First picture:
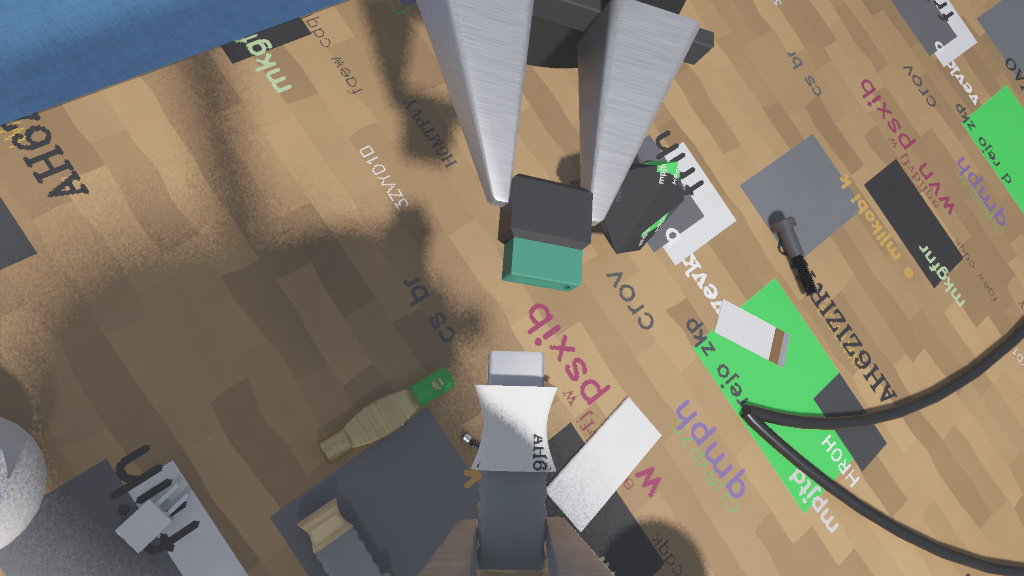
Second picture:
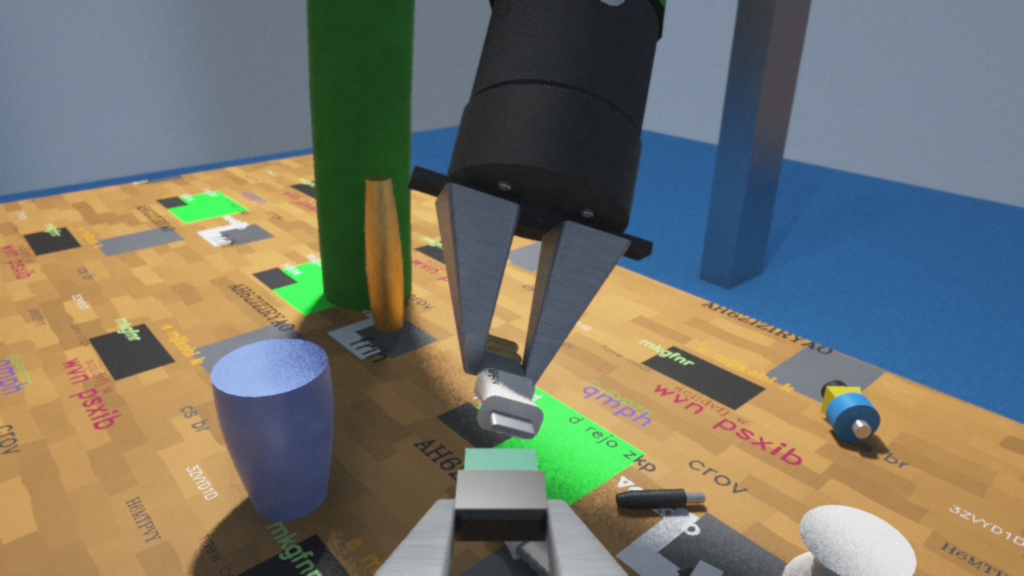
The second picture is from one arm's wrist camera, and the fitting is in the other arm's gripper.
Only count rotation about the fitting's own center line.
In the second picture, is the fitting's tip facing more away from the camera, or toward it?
Toward
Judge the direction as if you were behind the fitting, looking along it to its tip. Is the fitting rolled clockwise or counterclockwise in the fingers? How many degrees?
0°
